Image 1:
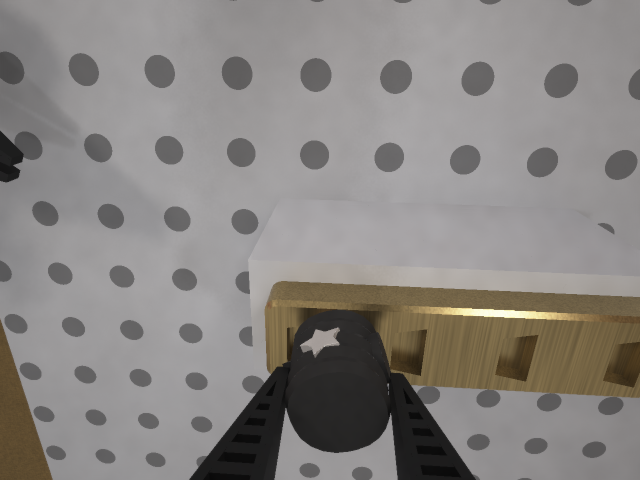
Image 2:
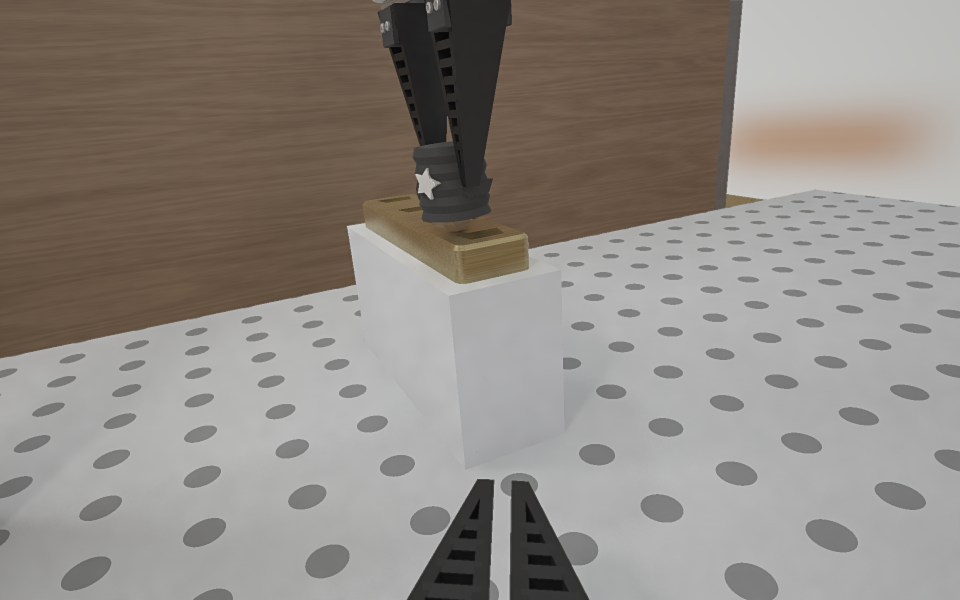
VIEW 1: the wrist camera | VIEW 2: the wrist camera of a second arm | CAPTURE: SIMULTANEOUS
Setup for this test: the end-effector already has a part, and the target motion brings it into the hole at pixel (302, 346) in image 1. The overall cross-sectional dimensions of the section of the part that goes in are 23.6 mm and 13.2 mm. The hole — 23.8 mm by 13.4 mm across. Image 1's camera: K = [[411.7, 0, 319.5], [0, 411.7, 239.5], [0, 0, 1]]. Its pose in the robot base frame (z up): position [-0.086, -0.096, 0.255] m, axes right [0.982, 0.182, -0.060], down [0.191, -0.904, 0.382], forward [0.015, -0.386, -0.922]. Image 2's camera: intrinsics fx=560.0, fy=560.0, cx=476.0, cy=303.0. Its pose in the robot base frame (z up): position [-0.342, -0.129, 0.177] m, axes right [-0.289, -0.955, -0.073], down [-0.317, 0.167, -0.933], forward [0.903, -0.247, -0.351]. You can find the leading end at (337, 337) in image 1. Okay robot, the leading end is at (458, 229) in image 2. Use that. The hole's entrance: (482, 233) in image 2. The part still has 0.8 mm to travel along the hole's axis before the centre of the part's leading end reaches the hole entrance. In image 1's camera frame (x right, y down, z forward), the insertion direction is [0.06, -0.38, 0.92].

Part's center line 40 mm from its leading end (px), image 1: (337, 408)
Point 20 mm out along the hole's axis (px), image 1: (297, 379)
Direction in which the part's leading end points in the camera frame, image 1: [0.04, -0.36, 0.93]
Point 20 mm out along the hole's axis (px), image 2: (479, 193)
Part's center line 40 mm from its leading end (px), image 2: (448, 148)
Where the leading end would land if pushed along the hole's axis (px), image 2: (458, 230)
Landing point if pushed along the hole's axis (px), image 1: (337, 336)
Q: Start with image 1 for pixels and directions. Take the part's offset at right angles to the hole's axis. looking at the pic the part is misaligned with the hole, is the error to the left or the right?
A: to the right
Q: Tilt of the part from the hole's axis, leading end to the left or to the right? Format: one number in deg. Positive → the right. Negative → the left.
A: -1
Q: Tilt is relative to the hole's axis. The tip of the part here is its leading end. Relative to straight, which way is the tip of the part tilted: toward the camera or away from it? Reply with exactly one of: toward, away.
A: away
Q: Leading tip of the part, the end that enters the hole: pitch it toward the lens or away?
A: Toward the lens
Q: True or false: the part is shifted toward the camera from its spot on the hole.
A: True
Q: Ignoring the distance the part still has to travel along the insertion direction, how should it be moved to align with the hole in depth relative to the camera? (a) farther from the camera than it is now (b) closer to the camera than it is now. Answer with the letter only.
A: a
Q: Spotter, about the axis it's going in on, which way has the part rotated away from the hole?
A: Counterclockwise
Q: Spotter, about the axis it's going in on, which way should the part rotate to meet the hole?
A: Clockwise
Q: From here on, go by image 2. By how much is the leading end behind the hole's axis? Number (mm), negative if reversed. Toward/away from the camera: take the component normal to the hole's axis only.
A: 11
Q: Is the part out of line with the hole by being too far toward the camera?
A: No
